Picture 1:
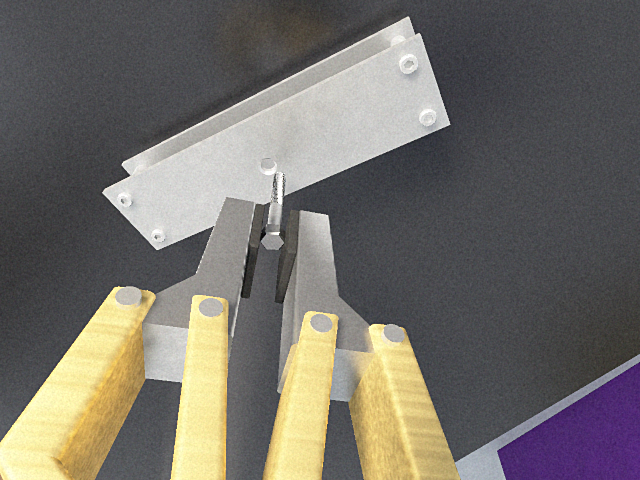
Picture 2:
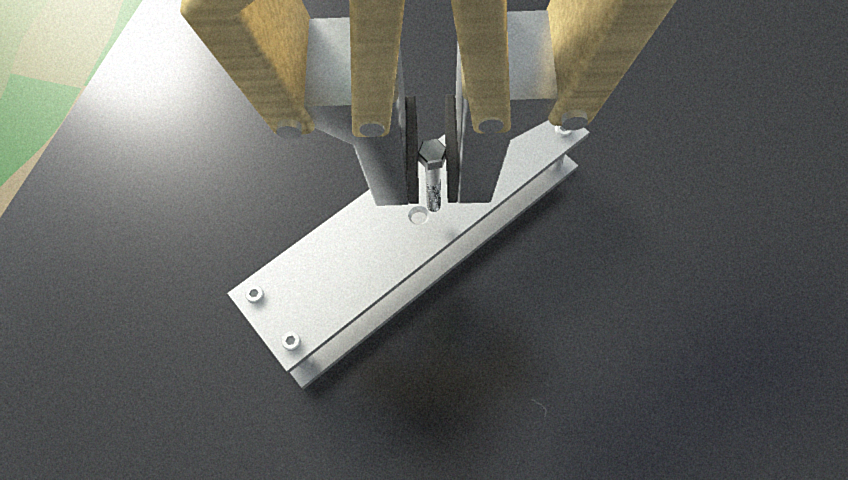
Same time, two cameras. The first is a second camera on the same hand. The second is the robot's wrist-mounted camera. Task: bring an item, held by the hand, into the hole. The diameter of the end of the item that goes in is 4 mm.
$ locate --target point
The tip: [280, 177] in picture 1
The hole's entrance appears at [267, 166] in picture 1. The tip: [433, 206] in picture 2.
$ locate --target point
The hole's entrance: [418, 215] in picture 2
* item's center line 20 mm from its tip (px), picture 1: [275, 216]
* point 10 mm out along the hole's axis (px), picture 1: [264, 182]
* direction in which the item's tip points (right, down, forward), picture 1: [0.00, -0.67, 0.74]
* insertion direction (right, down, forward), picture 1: [0.00, -0.63, 0.78]
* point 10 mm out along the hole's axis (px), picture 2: [417, 198]
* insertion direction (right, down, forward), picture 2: [0.04, 0.44, 0.90]
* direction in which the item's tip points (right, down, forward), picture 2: [0.03, 0.39, 0.92]
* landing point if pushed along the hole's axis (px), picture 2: [434, 214]
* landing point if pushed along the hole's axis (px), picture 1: [281, 168]

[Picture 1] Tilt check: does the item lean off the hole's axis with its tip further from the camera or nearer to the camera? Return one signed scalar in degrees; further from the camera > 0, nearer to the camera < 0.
-3

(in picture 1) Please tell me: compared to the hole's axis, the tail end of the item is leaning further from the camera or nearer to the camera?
further

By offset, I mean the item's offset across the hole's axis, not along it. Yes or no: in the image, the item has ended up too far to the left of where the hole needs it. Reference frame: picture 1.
No

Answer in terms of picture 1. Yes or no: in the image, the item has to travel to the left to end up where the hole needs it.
Yes

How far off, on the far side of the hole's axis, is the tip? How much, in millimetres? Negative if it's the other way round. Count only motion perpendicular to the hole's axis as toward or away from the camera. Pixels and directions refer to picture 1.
0.1

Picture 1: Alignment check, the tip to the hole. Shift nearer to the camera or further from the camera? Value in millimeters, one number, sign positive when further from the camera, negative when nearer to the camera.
-0.1
